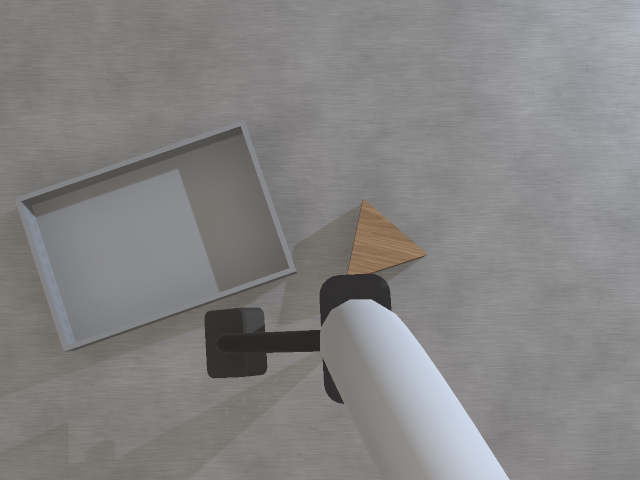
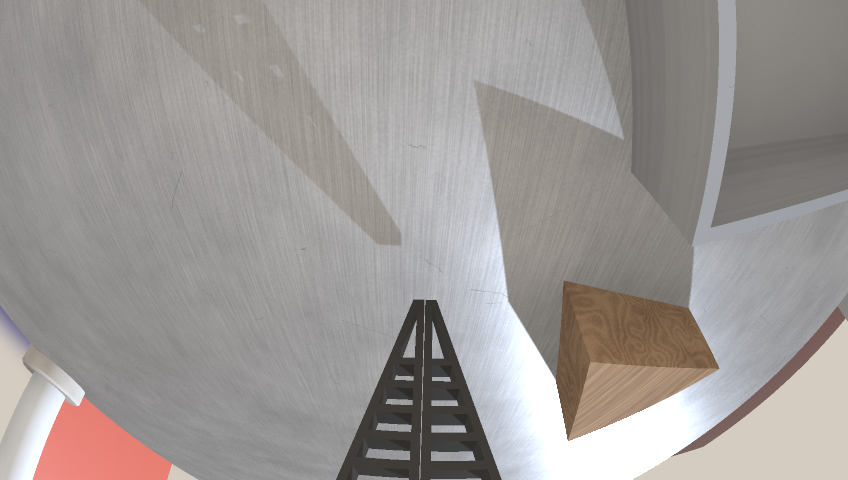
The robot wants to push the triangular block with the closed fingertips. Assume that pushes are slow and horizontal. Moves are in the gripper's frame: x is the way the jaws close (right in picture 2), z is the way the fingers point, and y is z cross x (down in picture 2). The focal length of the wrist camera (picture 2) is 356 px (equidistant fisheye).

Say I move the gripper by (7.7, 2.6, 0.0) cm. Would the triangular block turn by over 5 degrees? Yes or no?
Yes
